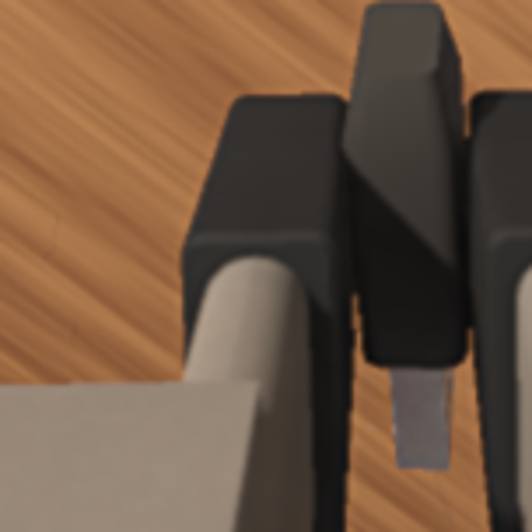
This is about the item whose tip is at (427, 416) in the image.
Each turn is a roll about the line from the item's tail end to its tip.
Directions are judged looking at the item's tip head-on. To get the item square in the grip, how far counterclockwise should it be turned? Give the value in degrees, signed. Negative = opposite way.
-5
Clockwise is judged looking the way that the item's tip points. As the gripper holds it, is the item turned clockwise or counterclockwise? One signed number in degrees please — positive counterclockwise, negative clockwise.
-5
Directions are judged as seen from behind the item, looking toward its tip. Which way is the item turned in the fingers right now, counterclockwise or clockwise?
clockwise
